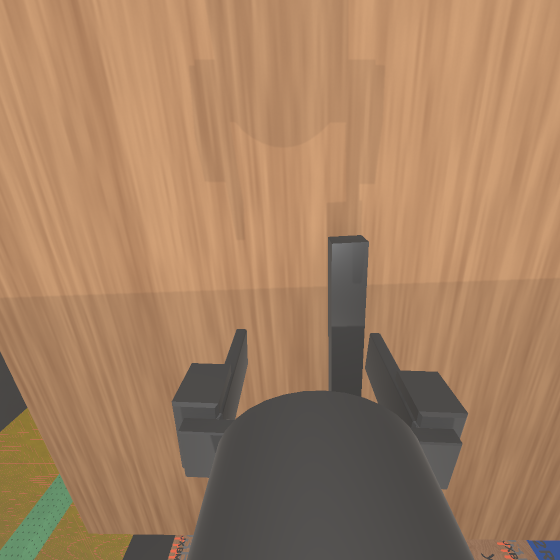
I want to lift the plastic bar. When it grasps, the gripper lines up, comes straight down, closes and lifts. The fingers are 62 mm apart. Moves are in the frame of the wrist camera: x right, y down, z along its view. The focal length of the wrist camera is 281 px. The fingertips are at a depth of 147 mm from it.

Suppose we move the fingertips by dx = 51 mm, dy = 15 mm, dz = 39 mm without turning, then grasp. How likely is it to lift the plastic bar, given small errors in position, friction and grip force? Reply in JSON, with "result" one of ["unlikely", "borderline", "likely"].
{"result": "borderline"}

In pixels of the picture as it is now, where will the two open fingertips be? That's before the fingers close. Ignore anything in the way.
(331, 355) and (426, 358)

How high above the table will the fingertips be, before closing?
16 mm

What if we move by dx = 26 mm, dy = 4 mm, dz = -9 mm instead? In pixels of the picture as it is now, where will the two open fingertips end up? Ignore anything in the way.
(297, 358) and (425, 363)

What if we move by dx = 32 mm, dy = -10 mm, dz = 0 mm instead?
(307, 326) and (427, 329)
